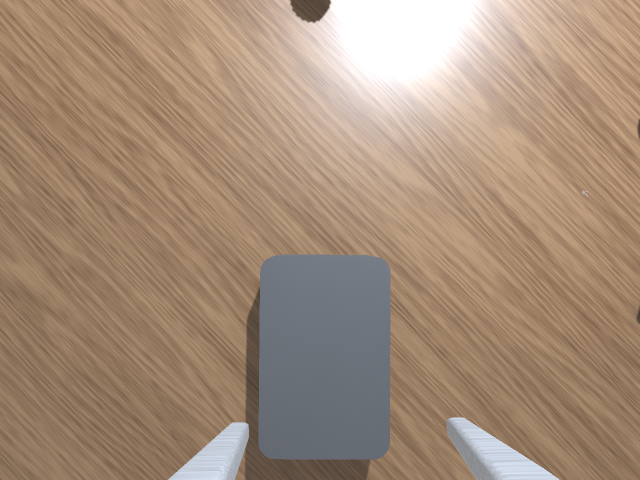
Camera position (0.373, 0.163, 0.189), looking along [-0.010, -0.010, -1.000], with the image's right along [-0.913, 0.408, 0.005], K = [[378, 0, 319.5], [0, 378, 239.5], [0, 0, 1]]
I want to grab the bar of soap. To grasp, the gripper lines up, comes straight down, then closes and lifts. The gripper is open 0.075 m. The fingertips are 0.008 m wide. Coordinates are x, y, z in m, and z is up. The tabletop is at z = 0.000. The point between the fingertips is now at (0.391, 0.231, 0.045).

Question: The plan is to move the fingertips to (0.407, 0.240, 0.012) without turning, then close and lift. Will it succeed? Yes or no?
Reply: Yes
